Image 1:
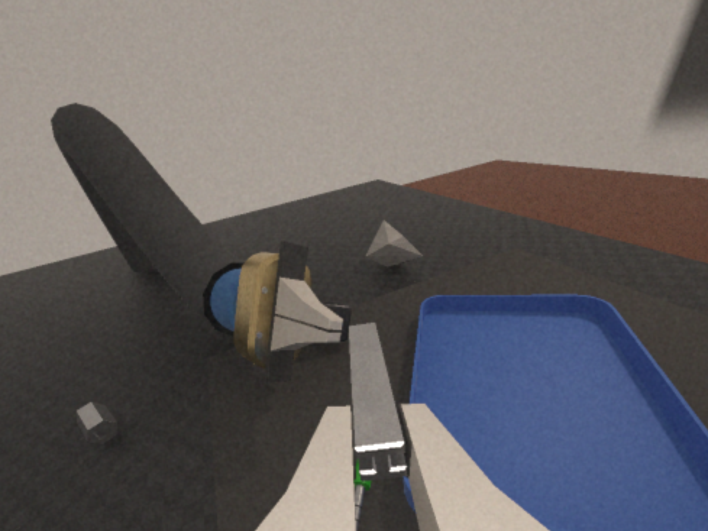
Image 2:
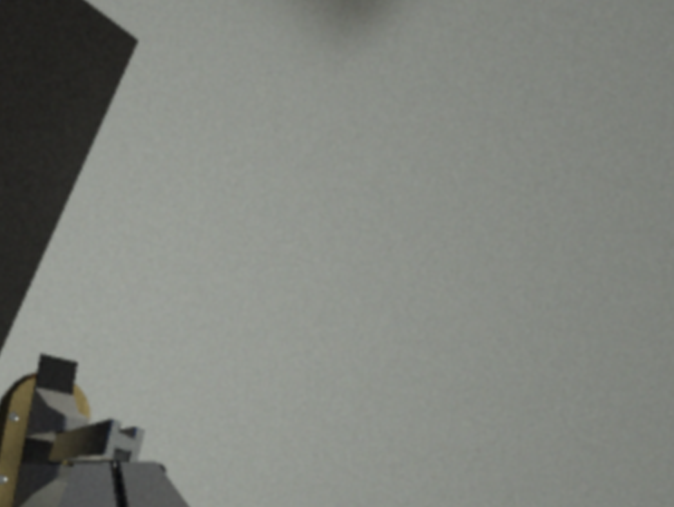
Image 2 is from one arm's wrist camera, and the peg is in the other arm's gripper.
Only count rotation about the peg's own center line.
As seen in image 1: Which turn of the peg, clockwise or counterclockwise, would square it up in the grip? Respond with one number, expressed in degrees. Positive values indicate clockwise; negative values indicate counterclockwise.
7
